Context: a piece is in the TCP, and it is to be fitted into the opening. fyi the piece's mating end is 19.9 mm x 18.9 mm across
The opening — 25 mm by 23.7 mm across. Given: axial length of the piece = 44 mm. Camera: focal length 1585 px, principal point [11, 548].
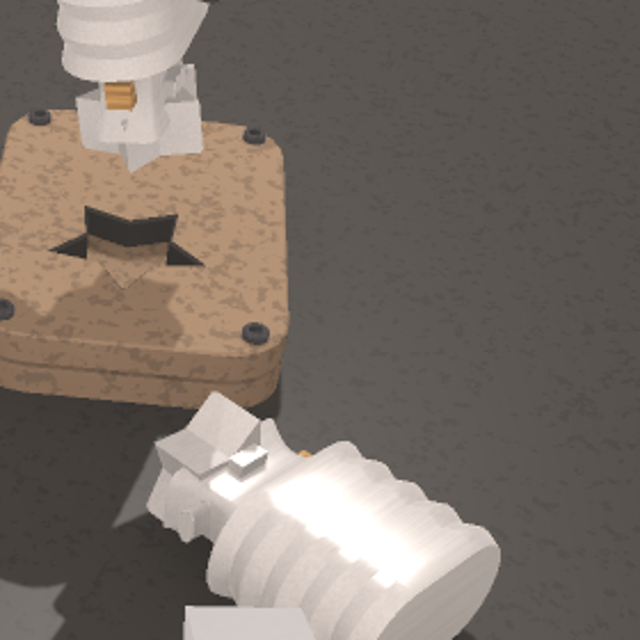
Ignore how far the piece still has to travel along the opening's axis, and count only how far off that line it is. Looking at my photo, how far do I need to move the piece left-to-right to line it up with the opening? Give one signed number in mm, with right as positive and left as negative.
-2 mm
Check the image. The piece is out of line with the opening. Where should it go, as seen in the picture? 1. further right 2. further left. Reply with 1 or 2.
2
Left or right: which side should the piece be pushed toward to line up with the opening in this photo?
left
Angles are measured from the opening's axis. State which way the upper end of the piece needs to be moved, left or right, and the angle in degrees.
Right, 11 degrees
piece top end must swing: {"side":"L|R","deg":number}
{"side":"R","deg":11}
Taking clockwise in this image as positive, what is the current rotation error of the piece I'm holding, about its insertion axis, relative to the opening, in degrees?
+13°
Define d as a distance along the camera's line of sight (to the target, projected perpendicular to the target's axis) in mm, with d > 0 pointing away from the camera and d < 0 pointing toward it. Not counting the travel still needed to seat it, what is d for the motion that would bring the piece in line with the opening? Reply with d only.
2
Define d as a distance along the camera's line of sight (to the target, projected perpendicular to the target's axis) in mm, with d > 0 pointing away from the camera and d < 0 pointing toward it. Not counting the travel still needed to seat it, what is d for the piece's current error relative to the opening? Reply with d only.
-2
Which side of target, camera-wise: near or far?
Near.
